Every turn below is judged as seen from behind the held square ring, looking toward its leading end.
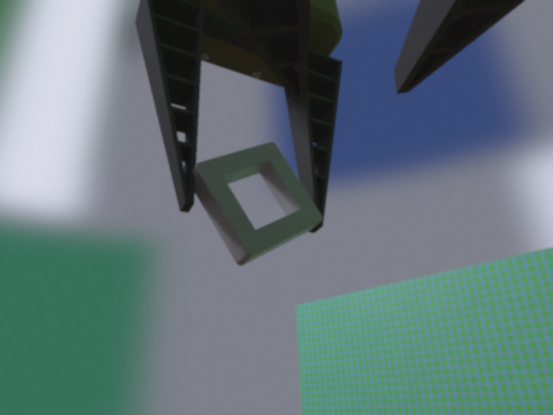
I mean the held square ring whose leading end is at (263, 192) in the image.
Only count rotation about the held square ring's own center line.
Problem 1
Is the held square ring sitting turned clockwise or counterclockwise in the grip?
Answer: clockwise
